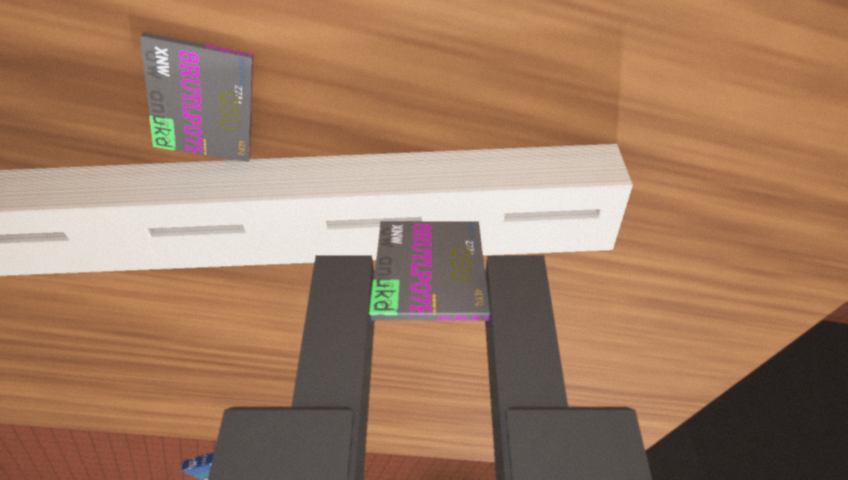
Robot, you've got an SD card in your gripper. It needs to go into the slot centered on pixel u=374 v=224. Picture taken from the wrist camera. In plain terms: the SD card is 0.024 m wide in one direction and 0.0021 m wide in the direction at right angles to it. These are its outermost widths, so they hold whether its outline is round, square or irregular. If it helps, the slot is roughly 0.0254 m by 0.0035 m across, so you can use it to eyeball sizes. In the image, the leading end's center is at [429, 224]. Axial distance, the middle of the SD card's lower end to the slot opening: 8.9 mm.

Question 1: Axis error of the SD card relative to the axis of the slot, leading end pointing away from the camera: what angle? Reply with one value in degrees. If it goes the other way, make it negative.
10.7

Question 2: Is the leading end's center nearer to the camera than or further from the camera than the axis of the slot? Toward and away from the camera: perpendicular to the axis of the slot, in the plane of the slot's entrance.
nearer

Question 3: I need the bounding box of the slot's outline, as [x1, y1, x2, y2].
[325, 217, 422, 230]

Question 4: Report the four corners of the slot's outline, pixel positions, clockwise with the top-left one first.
[325, 221], [421, 217], [422, 226], [327, 230]

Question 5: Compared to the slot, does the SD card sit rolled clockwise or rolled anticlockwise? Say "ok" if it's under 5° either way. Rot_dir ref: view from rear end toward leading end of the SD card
ok

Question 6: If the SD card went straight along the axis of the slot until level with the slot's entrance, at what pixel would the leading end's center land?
[428, 198]

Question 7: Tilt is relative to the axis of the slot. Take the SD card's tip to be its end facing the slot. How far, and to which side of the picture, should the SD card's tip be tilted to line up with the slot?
2.1° to the left

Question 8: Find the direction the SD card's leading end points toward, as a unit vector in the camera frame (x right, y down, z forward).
[0.00, -0.61, 0.80]

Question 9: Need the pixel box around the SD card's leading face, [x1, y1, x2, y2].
[380, 220, 479, 227]

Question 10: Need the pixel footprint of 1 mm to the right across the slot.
3.8

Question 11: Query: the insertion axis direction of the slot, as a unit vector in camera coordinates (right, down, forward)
[-0.03, -0.74, 0.67]
